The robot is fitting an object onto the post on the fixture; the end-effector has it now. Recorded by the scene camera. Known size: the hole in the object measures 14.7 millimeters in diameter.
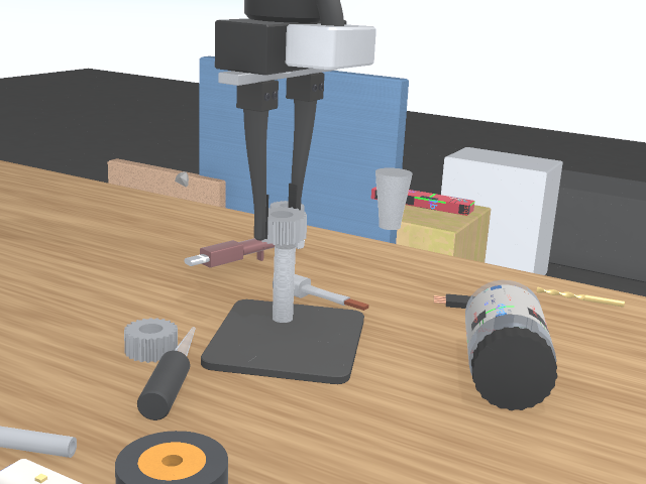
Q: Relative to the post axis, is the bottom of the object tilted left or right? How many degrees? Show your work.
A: Bottom at [281, 236]
10 mm back along its center line: [281, 222]
If it were straight, that would be at [282, 221]
The difference has a component of 0.3 px left
At about 1.53 px/mm, that's 0.3 / 1.53 = 0.2 mm
Its upper end leans asin(0.2 / 10) = 1° that way, so its bottom points right
Answer: right, 1°
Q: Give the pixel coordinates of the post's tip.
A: [285, 246]
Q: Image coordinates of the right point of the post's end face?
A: [295, 246]
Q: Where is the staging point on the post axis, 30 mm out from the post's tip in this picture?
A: [286, 202]
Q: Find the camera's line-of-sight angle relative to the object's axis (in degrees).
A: 70°
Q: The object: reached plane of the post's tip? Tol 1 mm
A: no
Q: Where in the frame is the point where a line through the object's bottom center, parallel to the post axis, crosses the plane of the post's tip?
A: [281, 245]
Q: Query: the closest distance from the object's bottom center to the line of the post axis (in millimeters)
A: 2.6 mm
